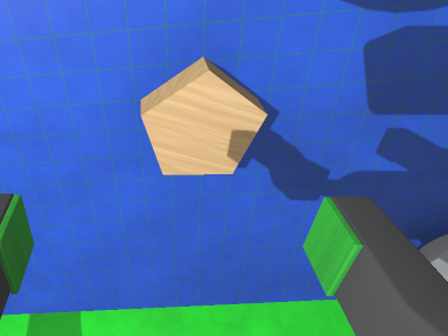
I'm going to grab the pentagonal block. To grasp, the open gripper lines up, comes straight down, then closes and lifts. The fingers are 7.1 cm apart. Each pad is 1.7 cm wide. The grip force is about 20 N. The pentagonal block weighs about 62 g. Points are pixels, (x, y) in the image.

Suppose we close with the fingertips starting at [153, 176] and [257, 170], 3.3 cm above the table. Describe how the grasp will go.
The fingers miss it, and close on air.
